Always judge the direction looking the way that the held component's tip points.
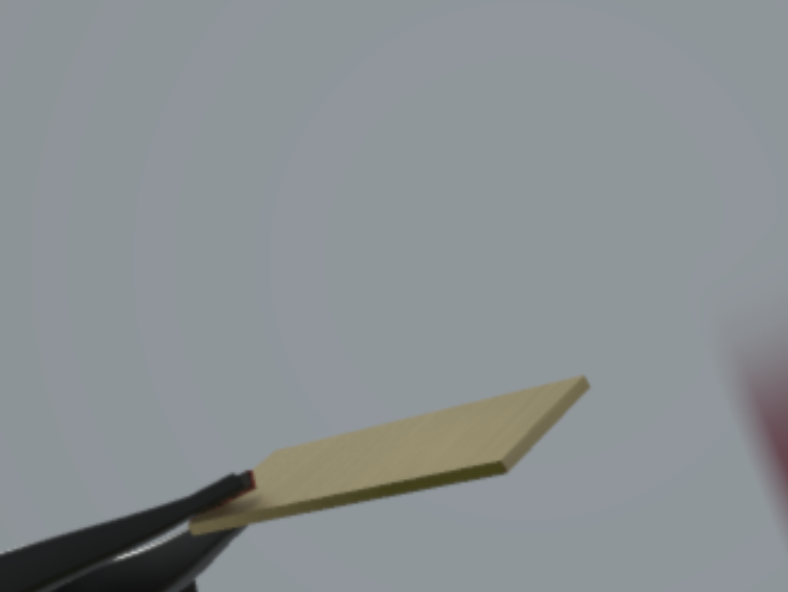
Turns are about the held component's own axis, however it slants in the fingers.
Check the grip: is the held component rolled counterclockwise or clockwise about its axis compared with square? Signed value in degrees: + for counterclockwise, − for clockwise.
-31
